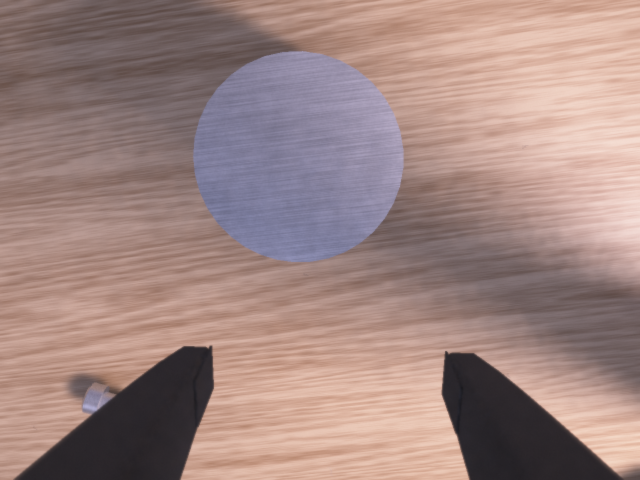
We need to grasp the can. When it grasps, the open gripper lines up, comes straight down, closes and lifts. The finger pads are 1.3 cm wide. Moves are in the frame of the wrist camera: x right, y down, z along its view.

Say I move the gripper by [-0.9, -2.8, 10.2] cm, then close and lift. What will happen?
It slips out as the fingers close.
